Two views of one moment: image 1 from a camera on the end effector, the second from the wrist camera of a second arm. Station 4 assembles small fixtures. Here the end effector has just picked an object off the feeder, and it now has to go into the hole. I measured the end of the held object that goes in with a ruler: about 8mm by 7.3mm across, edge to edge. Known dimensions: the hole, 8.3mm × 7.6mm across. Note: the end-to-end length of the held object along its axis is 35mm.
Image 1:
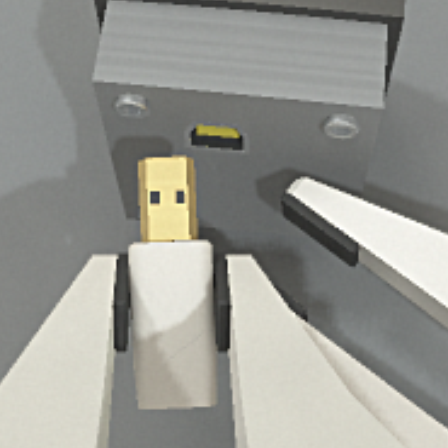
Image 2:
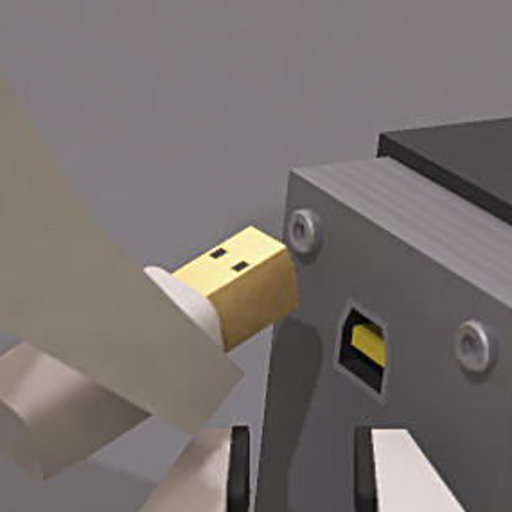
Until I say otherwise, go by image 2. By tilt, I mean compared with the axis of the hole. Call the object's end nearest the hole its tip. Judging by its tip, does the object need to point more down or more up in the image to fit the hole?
down

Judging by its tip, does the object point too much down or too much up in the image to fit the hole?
up

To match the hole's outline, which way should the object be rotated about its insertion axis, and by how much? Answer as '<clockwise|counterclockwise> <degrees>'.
counterclockwise 4

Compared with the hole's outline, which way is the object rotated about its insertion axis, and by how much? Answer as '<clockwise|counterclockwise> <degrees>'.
clockwise 4

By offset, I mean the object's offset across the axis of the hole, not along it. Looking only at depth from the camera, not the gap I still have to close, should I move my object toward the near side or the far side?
Toward the near side.

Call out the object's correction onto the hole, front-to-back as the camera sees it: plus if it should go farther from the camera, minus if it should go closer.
-1 mm
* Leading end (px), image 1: (165, 160)
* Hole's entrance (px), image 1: (216, 137)
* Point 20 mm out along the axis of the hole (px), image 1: (200, 259)
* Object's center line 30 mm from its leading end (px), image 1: (175, 370)
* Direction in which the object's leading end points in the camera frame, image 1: [-0.05, -0.99, 0.12]
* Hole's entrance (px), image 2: (363, 348)
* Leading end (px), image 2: (273, 262)
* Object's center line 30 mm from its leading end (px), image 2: (47, 404)
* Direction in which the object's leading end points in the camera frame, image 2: [0.73, -0.48, 0.49]
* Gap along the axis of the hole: 9 mm
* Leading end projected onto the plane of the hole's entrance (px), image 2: (341, 251)
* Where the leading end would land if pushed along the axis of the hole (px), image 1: (174, 105)

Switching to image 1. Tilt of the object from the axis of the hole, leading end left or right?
Left

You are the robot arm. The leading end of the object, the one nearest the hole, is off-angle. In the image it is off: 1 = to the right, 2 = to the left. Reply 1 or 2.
2
